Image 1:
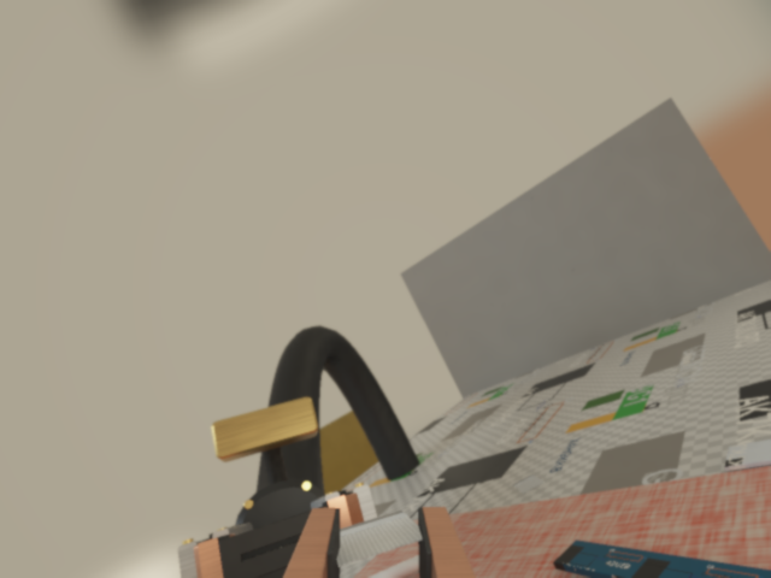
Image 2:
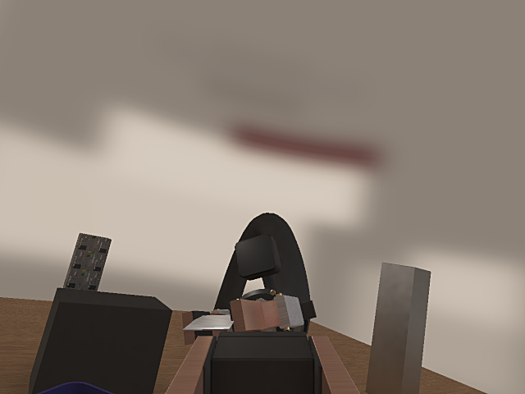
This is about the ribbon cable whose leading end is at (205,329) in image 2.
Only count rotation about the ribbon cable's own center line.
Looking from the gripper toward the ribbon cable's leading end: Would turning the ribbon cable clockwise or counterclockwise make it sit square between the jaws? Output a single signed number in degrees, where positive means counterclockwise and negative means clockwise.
-14

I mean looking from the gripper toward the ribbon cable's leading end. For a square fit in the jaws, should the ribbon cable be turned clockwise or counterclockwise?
clockwise

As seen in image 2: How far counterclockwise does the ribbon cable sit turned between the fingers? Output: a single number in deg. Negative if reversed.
-14

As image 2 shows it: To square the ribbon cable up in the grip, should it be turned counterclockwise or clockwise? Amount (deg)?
14° counterclockwise
